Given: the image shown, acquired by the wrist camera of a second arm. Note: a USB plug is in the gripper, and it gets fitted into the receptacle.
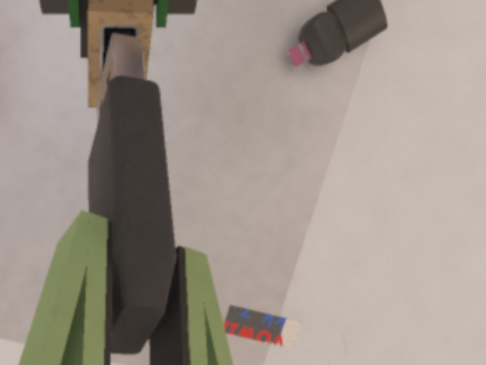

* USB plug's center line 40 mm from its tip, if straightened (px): (120, 293)
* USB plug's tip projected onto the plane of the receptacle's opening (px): (117, 64)

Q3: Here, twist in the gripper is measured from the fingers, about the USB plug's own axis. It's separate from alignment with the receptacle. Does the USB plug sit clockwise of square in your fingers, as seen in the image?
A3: No

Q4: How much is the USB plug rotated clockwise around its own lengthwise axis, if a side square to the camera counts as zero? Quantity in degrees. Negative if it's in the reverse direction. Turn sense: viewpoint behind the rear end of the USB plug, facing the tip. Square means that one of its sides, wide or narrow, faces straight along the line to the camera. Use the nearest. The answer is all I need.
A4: +16.0
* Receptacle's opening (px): (118, 64)
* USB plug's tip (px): (117, 70)
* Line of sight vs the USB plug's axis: 38.3°
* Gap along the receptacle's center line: 1.3 mm
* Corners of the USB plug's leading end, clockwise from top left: (112, 31), (142, 37), (122, 103), (95, 99)

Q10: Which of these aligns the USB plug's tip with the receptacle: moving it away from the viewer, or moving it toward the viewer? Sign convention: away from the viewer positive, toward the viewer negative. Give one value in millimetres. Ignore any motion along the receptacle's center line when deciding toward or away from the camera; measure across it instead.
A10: 0.0

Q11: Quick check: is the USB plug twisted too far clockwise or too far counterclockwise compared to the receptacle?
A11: clockwise

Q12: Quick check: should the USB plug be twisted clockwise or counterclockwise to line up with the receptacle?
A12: counterclockwise
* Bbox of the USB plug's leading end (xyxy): [95, 31, 142, 103]
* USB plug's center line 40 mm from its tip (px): (130, 293)

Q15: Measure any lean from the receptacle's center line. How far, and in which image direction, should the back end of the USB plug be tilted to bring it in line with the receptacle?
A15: 1.7° to the left
